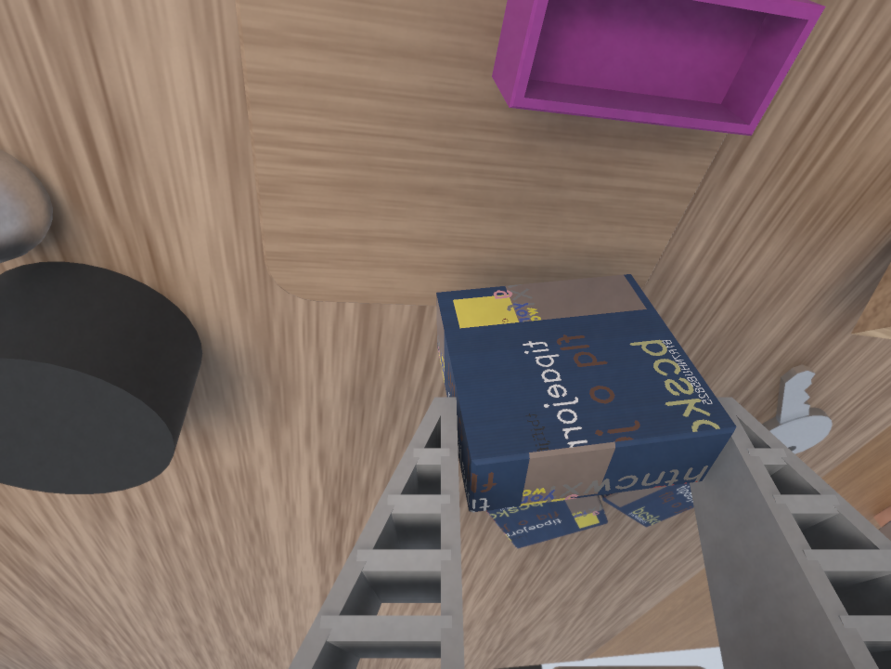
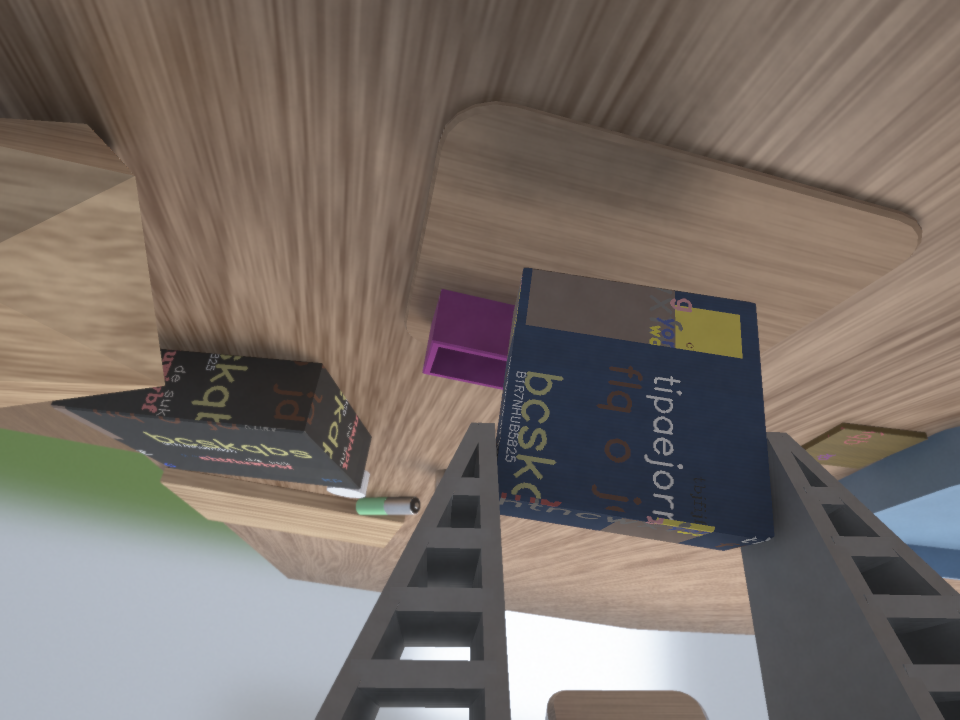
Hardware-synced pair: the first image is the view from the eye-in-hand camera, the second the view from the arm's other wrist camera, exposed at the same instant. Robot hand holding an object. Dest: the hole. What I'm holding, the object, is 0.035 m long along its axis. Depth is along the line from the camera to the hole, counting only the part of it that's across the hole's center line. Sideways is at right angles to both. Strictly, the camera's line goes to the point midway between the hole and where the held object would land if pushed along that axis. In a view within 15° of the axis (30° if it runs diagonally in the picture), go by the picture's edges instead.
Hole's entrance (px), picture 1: [663, 59]
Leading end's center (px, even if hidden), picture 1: [530, 309]
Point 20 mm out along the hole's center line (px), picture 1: [742, 117]
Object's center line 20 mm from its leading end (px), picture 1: [564, 391]
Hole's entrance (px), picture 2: [510, 376]
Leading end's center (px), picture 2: [626, 304]
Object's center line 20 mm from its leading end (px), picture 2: [621, 422]
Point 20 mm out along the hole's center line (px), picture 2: [501, 460]
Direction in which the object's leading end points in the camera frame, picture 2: [0.15, -0.90, 0.42]
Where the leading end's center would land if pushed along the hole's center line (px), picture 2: [626, 285]
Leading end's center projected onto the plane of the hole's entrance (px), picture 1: [525, 296]
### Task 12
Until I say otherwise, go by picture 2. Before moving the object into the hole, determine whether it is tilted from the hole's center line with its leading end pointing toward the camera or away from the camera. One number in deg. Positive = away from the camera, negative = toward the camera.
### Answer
-1.1
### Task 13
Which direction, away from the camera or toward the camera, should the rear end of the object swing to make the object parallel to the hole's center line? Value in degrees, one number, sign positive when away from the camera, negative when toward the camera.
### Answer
-1.1
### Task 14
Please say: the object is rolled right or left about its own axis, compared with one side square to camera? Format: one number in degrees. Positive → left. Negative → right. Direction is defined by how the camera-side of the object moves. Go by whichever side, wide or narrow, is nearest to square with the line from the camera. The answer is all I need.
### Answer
-15.8
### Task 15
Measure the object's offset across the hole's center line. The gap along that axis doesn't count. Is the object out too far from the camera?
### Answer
No
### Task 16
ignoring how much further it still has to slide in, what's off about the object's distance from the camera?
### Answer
it's too close
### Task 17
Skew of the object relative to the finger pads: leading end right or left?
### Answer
Right
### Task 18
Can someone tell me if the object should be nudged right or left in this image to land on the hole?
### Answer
It should be nudged left.
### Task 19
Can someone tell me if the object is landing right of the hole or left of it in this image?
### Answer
It's landing right of it.
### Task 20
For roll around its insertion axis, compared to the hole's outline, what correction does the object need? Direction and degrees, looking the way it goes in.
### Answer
Clockwise 9.1°
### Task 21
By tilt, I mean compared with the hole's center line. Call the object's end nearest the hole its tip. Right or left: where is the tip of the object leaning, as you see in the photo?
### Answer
right
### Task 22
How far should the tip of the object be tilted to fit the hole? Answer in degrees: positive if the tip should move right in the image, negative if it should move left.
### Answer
-1.5°
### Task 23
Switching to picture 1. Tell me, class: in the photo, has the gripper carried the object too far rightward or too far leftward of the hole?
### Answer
It has carried it too far leftward.
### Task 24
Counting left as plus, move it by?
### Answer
-35.5 mm
